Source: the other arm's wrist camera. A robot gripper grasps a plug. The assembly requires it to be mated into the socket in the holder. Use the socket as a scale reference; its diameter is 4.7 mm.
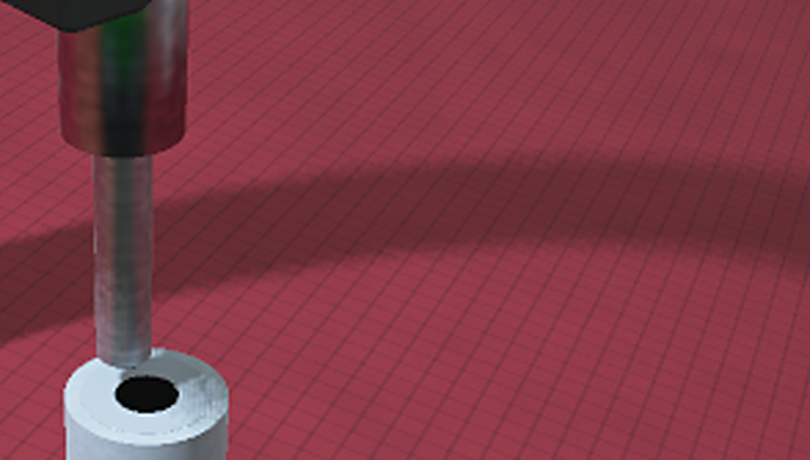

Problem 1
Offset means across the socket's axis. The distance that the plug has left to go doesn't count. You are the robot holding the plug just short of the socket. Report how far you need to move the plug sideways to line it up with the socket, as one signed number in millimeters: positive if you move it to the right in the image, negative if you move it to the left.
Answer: +1.7 mm
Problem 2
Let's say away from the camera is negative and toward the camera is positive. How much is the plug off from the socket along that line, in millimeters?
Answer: -0.9 mm
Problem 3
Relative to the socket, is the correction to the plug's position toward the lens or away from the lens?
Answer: Toward the lens
